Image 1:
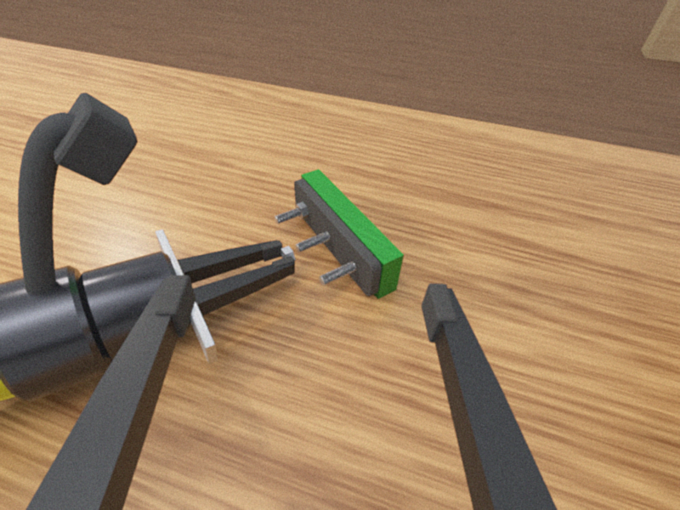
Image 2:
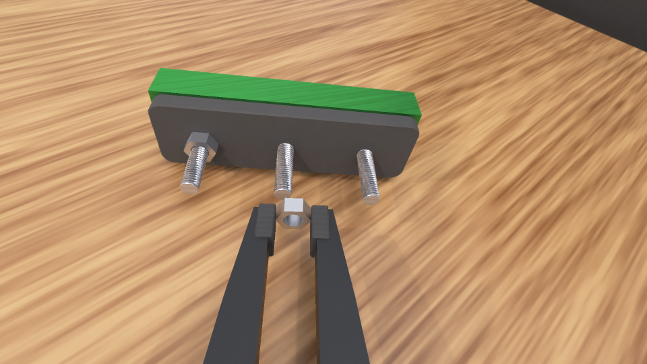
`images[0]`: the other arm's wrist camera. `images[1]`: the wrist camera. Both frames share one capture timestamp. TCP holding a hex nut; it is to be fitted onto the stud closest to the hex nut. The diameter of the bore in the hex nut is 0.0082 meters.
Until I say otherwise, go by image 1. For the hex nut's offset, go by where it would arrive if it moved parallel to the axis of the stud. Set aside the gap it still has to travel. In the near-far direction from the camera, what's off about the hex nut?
It's too near the camera.
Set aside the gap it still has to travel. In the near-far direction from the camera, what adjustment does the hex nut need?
Move it farther from the camera.
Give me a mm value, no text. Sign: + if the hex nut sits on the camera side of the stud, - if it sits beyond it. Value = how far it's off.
4.4
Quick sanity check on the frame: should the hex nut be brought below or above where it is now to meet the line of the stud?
Above
